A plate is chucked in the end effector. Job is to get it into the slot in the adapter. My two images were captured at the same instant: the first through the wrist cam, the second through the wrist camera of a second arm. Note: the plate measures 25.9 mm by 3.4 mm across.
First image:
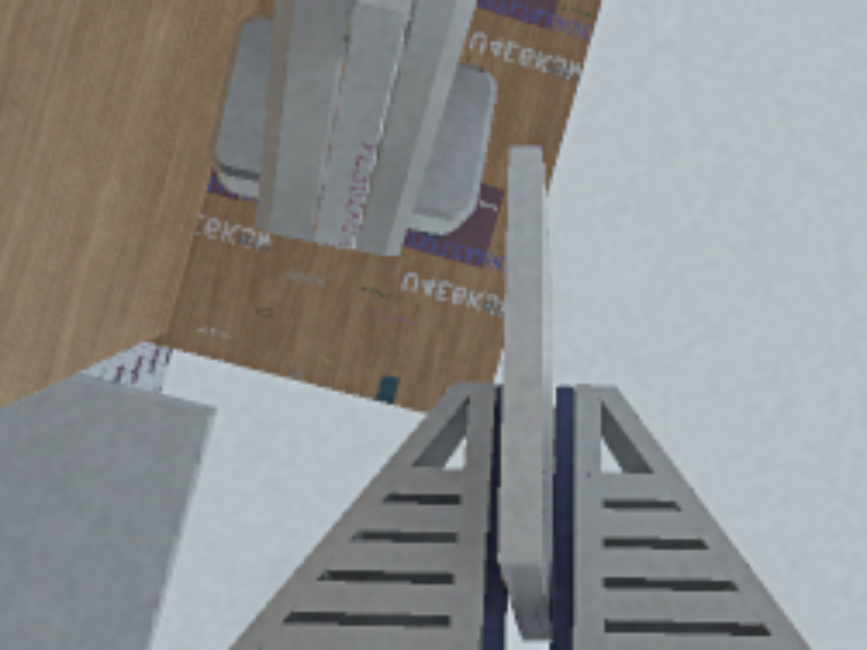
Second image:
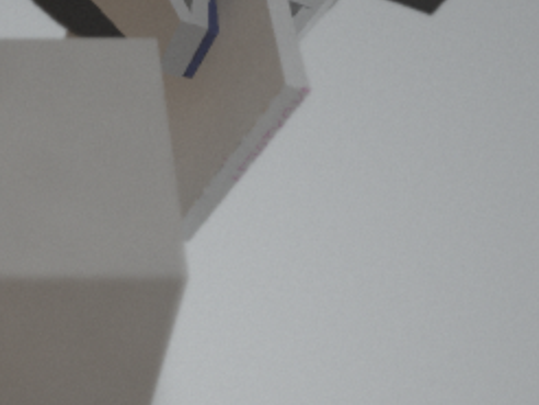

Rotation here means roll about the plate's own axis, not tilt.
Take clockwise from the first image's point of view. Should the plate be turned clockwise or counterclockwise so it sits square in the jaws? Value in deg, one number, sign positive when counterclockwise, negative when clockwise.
-4
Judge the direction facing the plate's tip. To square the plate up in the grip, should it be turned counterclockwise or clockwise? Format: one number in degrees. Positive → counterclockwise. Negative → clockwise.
4
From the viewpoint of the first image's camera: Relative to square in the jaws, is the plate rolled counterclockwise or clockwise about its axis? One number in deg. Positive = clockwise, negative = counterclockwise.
-4
